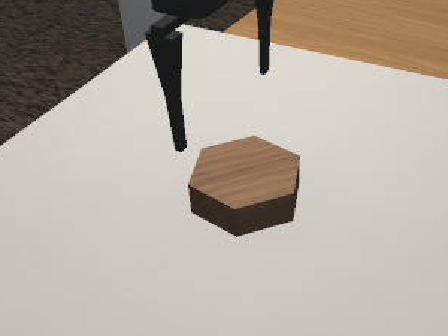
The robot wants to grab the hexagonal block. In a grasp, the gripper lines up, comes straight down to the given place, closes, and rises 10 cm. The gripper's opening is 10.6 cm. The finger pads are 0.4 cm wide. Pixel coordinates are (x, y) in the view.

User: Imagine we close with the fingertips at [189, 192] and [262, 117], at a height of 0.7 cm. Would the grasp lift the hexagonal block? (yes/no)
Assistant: no
